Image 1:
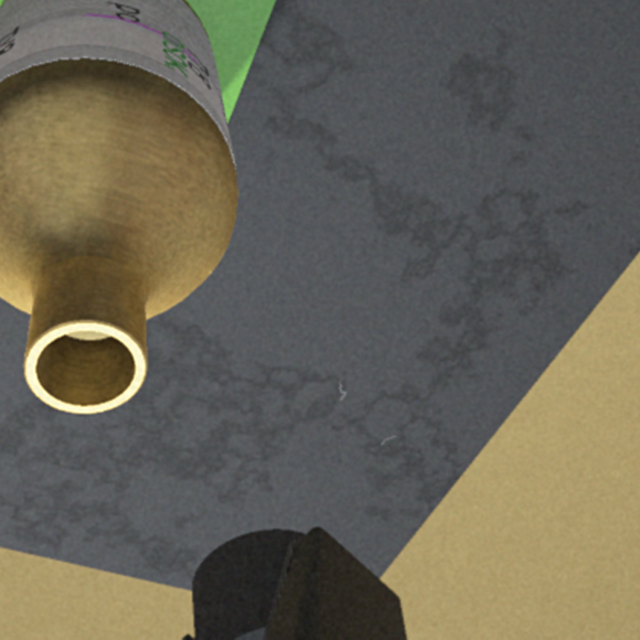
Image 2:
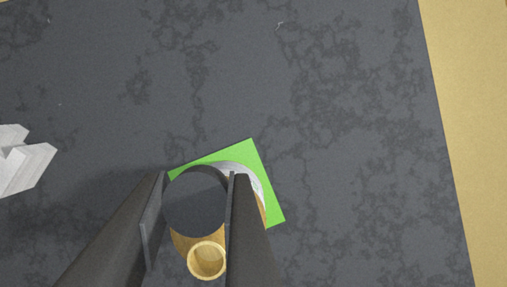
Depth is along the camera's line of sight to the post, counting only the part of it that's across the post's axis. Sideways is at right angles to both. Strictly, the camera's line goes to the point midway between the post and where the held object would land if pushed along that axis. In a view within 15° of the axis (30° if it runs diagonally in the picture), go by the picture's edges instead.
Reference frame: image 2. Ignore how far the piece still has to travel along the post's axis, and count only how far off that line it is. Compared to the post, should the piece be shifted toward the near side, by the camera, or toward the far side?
Toward the far side, 33 mm.
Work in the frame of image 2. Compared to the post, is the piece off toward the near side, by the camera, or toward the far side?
Toward the near side, 33 mm.
